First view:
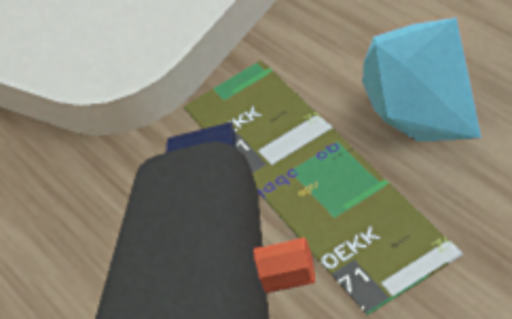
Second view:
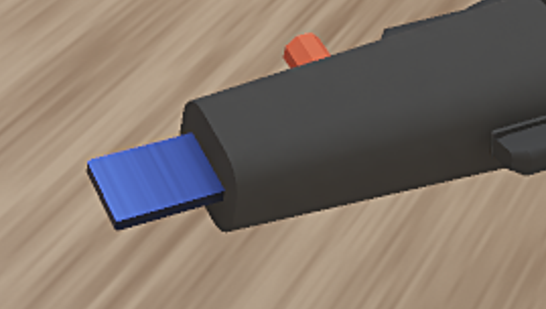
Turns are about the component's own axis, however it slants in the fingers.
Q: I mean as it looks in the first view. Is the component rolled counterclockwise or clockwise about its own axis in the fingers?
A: counterclockwise
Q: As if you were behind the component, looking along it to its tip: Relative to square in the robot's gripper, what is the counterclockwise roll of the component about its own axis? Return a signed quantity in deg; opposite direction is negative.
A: 15
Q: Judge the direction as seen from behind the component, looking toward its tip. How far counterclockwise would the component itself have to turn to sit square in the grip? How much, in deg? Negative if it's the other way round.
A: -15
